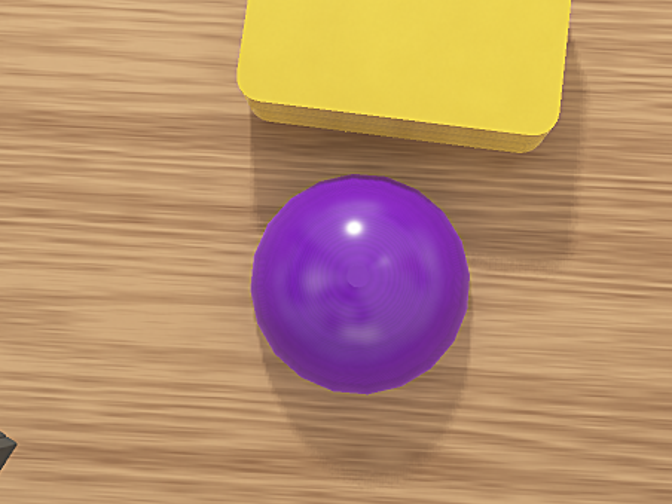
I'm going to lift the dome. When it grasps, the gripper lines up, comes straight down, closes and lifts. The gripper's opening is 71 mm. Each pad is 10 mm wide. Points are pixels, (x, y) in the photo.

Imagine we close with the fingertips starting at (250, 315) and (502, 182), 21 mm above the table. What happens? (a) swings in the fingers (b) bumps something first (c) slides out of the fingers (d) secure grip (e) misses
c
